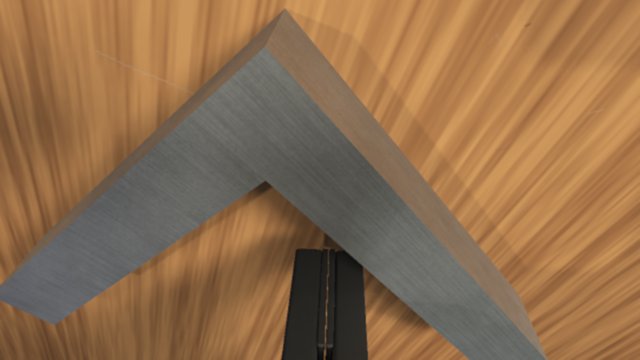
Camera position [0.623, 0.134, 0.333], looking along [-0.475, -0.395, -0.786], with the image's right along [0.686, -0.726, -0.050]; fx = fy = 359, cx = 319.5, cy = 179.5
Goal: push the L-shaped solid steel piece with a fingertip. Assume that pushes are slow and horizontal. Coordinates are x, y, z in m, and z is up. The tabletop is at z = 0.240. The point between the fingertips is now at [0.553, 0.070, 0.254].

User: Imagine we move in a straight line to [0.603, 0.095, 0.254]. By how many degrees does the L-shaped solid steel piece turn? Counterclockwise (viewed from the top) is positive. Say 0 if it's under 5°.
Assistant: 26

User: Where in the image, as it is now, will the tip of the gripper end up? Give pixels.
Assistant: [397, 114]

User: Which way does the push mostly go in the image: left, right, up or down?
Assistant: up

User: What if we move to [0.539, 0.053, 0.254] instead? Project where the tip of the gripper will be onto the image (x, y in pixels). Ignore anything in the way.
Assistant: [333, 297]

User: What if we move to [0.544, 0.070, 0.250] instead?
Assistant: [311, 261]
